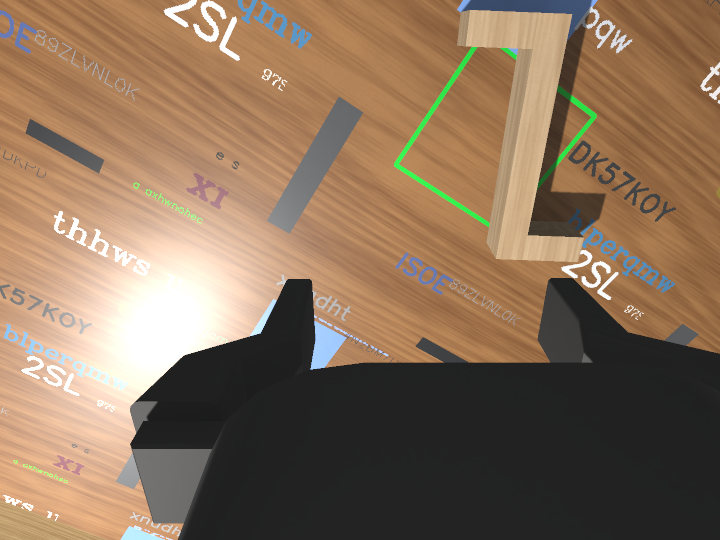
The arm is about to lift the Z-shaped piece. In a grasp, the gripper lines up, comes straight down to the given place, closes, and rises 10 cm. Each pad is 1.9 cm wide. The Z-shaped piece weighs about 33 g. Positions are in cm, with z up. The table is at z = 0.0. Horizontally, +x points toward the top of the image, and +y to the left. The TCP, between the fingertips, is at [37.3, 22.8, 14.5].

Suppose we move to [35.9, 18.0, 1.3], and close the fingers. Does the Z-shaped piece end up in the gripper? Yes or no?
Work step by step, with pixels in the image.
Open fingertips: [430, 204] and [546, 203]
Their height above the table: 1.3 cm
Way in: clear.
The fingers overlap it by 1.0 cm from their tips.
Width at the pads: 1.6 cm
Once gripped, the pads press on it head-on.
Weight: about 33 g
Center of mass: [523, 145], 3.0 cm horizontally from the middle of where it's gripped
The pads can hold that.
Answer: Yes
